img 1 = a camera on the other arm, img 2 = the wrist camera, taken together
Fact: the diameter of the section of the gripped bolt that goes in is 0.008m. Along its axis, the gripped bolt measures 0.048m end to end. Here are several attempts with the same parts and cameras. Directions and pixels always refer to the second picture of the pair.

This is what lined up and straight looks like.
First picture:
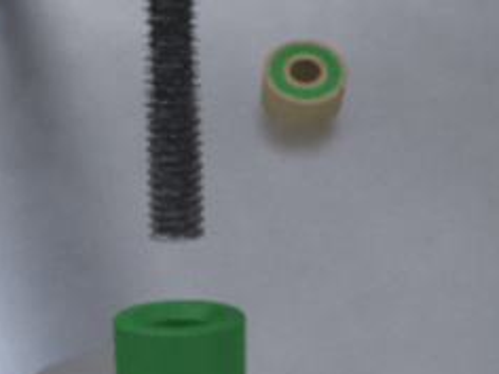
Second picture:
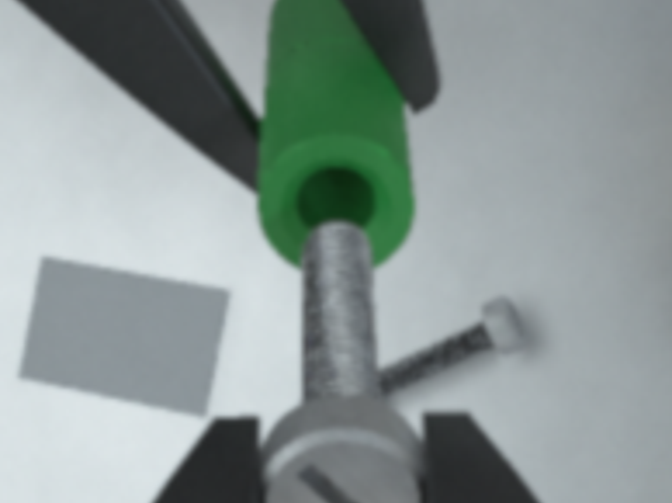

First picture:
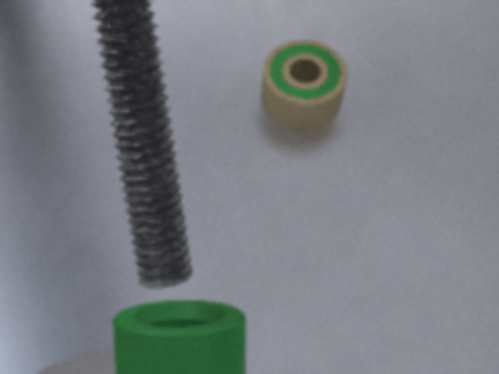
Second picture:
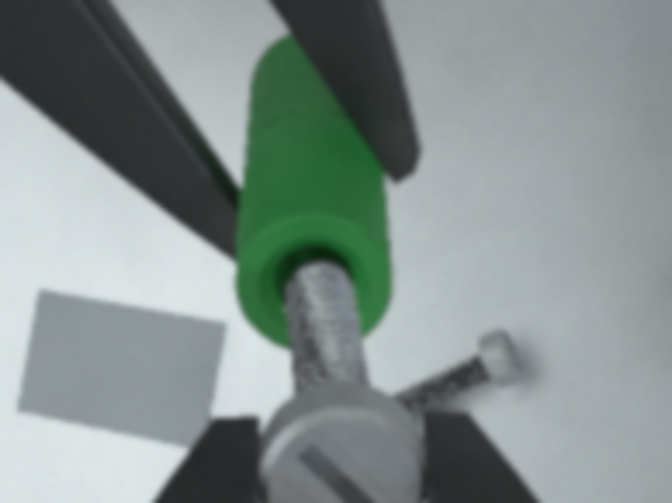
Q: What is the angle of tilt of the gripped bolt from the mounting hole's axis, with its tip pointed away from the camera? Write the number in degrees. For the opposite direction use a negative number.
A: 8.3
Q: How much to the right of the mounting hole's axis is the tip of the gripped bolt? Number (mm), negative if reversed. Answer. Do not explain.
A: 0.7
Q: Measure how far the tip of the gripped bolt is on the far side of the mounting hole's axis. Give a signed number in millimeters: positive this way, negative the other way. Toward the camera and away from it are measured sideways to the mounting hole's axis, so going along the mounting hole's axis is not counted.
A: -1.9
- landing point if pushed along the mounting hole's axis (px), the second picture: (319, 273)
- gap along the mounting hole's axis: 5.3 mm

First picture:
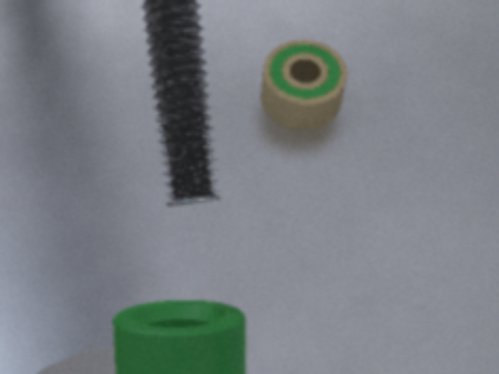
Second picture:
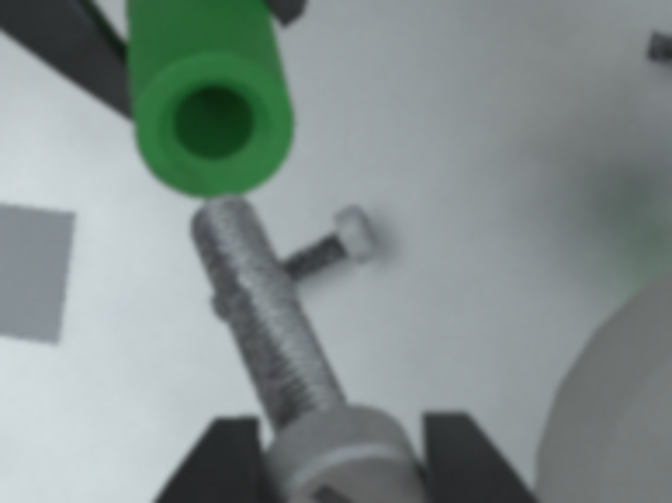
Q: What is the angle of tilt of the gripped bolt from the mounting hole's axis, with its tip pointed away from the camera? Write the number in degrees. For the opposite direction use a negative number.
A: -5.4
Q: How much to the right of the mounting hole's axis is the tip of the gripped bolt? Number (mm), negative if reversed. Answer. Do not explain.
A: -0.6
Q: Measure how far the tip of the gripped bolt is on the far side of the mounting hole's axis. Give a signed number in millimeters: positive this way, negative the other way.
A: 3.8
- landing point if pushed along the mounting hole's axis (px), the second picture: (214, 161)
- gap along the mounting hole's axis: 14.6 mm

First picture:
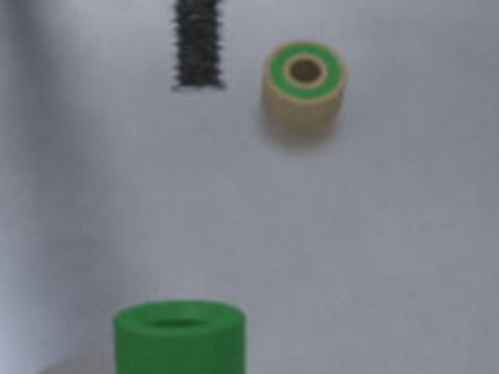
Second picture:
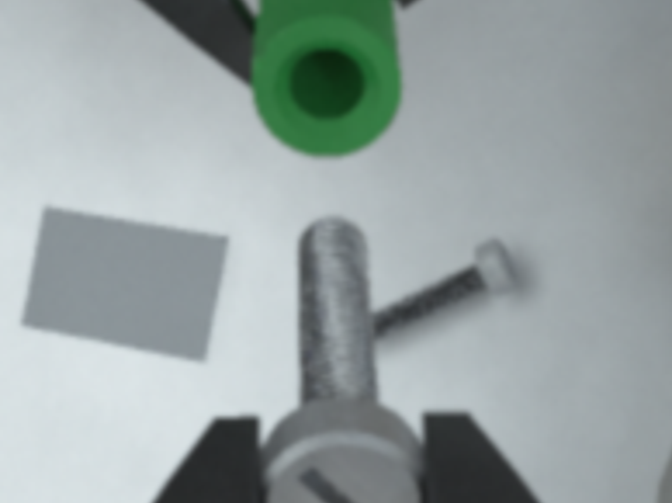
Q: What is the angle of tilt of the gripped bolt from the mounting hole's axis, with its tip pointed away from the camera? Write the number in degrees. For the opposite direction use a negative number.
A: -1.2
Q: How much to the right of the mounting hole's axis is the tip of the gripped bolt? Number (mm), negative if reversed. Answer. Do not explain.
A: 0.3
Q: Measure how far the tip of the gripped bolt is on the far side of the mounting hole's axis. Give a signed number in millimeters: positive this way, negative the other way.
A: 6.6
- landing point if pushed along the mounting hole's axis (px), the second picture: (330, 139)
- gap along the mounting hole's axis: 28.8 mm

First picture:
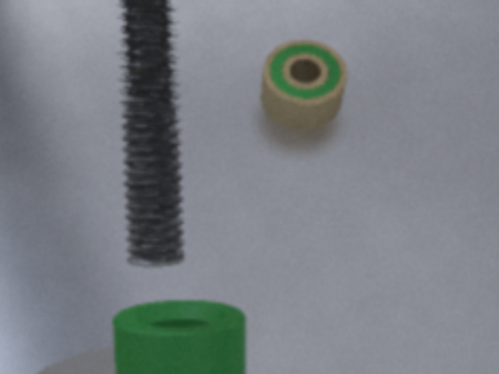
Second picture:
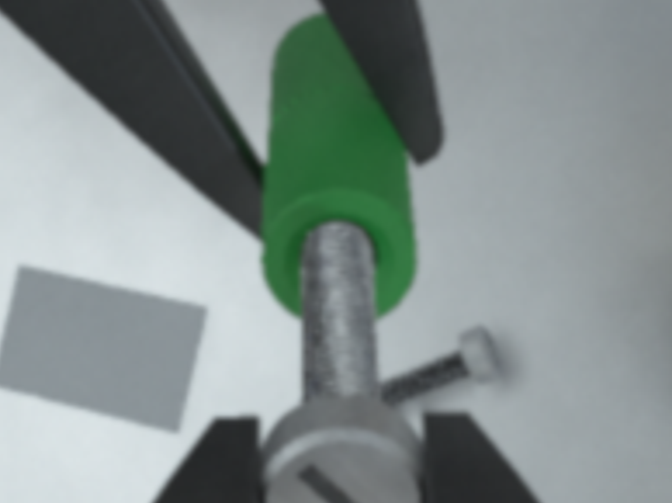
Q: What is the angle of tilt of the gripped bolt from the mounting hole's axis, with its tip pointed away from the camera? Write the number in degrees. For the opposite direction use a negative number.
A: 0.0
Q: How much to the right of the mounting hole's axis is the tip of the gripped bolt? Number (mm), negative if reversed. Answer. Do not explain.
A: -0.2
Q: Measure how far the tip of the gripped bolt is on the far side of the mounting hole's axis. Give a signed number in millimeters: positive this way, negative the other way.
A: -5.9
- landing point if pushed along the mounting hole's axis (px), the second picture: (336, 218)
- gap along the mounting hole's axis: 8.6 mm
